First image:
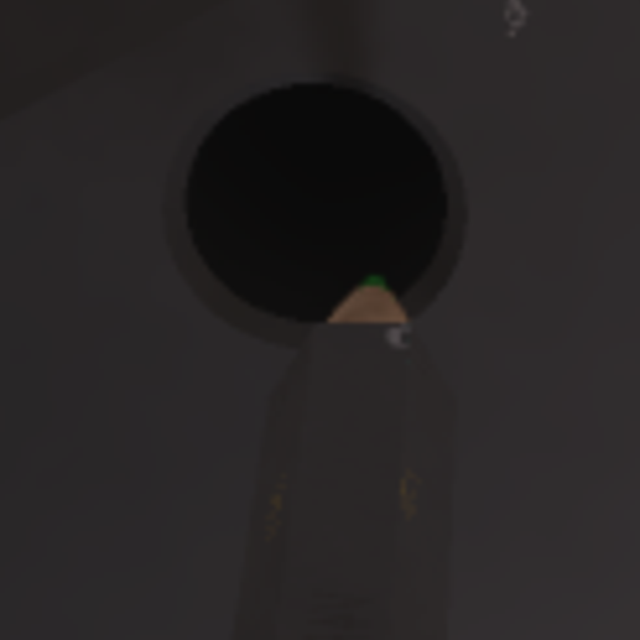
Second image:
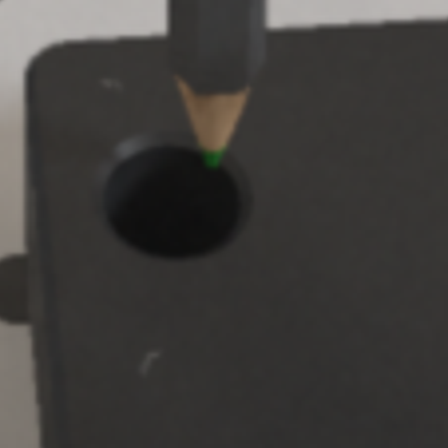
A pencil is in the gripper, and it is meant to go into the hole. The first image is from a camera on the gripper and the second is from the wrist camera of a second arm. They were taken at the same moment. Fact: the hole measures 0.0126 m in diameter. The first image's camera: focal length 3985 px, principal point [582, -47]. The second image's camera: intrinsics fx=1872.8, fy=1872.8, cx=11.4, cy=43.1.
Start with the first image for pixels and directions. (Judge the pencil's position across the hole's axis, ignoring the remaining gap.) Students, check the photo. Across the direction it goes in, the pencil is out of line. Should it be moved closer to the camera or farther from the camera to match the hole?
Closer
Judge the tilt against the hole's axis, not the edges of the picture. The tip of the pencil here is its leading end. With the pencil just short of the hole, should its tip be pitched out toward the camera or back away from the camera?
Out toward the camera
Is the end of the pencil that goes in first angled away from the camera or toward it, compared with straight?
away
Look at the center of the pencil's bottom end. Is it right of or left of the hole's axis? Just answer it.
Right
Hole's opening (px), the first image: [314, 212]
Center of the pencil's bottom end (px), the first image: [374, 284]
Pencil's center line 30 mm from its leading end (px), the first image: [346, 565]
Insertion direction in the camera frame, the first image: [0.00, -0.35, 0.94]
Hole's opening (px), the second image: [172, 194]
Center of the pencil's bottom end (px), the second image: [212, 163]
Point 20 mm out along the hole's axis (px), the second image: [185, 51]
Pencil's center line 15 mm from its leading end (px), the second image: [216, 50]
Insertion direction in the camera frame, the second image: [0.01, 0.65, 0.76]
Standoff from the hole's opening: 2.5 mm
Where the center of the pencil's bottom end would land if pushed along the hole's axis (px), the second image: [210, 179]
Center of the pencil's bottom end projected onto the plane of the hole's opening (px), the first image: [376, 261]
